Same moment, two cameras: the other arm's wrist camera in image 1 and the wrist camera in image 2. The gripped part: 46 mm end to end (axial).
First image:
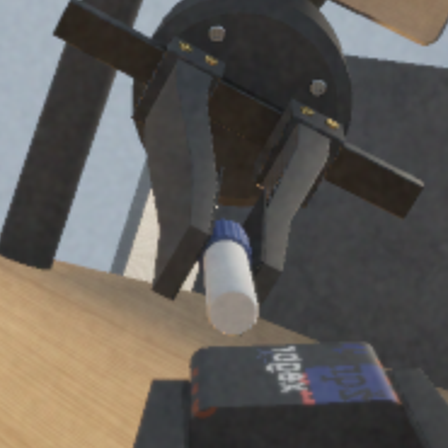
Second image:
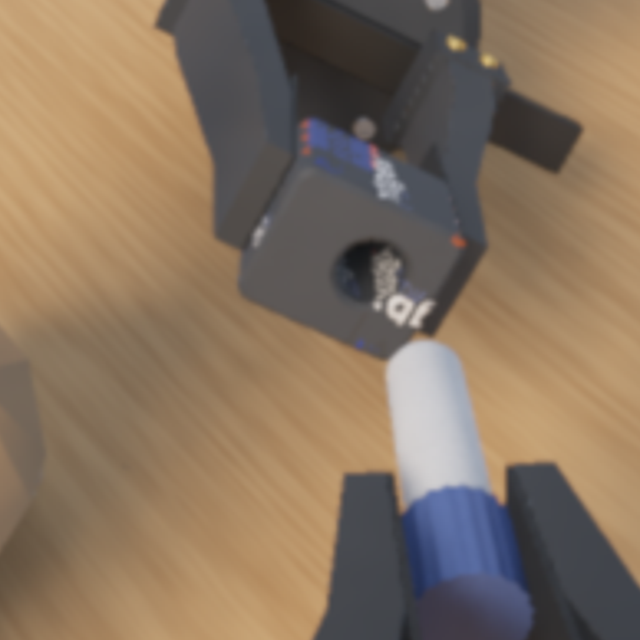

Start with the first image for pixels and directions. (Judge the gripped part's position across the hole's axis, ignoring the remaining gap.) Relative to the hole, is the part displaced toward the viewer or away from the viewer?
Toward the viewer

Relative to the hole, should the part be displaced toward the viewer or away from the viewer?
Away from the viewer

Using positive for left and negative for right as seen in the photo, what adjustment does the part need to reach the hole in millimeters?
-2.0 mm
